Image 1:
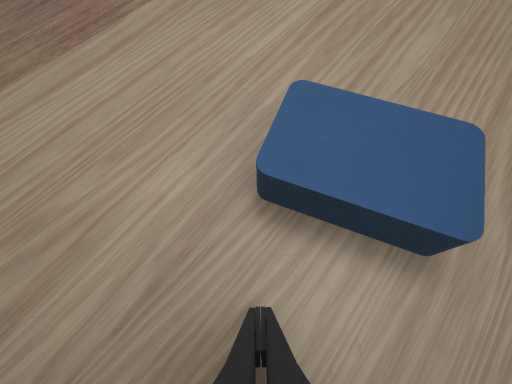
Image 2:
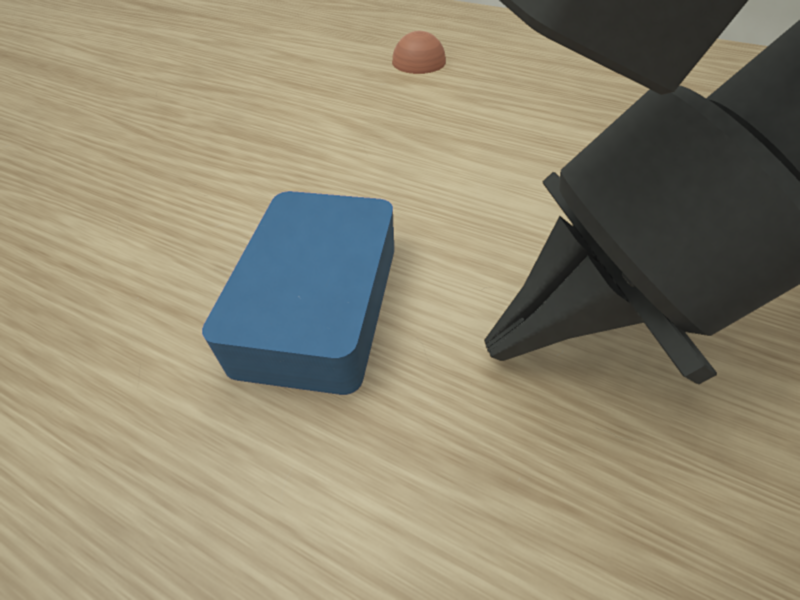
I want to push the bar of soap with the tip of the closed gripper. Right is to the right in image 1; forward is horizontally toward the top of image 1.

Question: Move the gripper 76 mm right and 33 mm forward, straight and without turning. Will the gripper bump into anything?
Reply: Yes

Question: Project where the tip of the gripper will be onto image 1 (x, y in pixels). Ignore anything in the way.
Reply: [436, 230]

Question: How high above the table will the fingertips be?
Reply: 8 mm

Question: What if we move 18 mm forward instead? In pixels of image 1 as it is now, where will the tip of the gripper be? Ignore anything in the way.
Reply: [259, 264]
